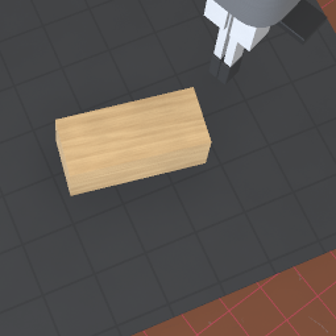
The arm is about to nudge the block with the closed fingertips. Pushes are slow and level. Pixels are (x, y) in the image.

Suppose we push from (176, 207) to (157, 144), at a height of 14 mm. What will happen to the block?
It slides, and turns counterclockwise by about 25° (seen from above).
